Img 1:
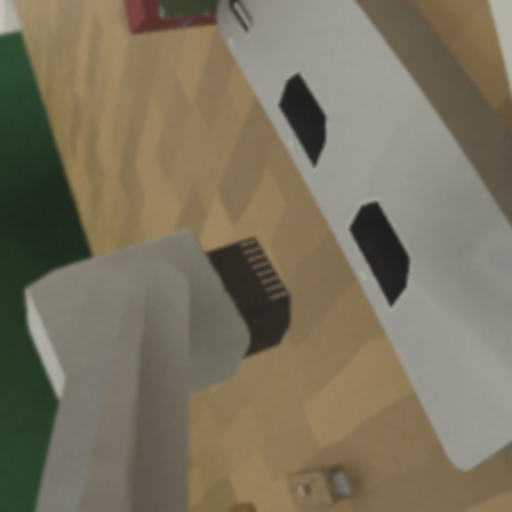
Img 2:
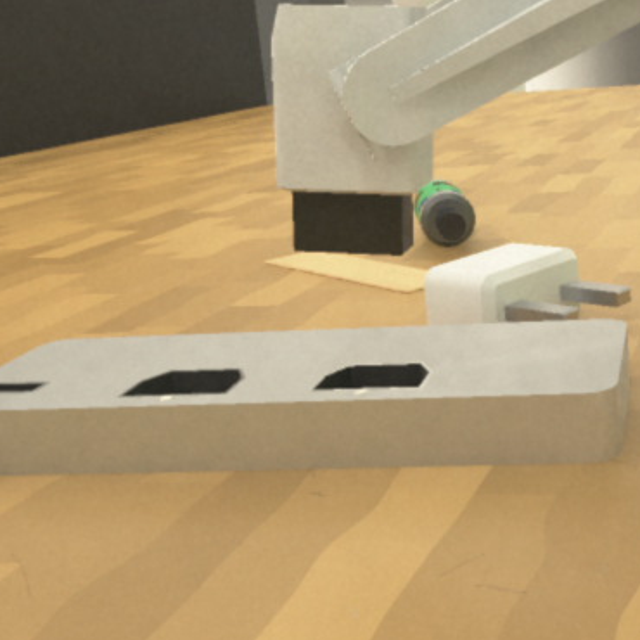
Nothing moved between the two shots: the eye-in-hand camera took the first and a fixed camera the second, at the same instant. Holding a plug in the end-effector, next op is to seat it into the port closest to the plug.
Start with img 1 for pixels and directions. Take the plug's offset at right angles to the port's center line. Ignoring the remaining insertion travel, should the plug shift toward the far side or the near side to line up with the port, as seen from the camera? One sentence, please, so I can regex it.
It should shift toward the near side.

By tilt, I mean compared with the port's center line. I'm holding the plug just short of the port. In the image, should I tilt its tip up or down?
Down

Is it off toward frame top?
No

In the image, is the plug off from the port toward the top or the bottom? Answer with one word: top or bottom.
bottom

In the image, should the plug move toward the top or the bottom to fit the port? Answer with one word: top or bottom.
top

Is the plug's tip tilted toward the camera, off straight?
No.
